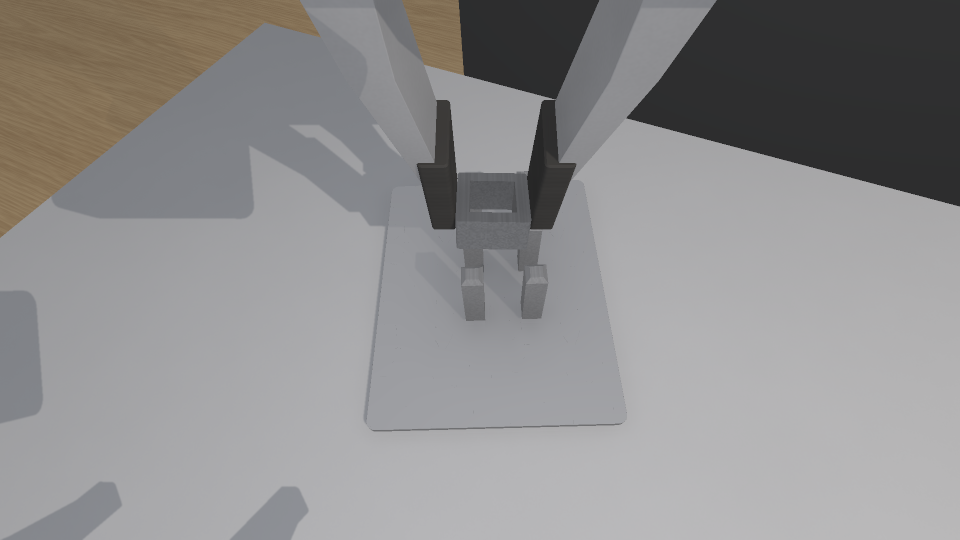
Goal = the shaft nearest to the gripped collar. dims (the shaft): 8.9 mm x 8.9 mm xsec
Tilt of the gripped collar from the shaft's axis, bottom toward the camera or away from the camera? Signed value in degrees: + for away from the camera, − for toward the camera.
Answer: -7
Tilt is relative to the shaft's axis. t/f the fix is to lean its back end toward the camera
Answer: true
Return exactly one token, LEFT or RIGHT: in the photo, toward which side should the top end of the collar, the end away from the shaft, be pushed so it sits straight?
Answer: LEFT
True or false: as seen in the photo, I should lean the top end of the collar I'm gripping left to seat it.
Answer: True
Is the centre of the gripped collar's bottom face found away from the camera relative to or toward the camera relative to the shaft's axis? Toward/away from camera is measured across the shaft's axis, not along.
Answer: away
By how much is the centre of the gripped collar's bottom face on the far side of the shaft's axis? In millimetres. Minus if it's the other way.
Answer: 3.7
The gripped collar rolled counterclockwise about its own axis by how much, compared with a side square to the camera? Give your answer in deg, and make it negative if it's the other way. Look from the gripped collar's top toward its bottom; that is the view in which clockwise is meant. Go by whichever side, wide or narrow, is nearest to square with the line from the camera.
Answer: 3
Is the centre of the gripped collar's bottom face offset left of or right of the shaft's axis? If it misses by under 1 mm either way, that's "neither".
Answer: right
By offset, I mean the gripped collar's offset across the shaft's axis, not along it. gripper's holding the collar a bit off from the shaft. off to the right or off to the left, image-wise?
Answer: to the right
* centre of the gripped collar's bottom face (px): (491, 224)
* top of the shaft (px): (471, 273)
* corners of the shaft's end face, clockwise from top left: (465, 268), (478, 268), (478, 279), (465, 279)
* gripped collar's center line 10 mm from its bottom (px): (492, 203)
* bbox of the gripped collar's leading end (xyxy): [456, 200, 527, 250]
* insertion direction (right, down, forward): [0.03, 0.52, 0.85]
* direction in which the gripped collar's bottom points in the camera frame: [-0.02, 0.63, 0.78]
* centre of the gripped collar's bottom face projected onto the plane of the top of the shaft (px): (491, 264)
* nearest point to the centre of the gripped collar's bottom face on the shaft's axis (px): (468, 234)
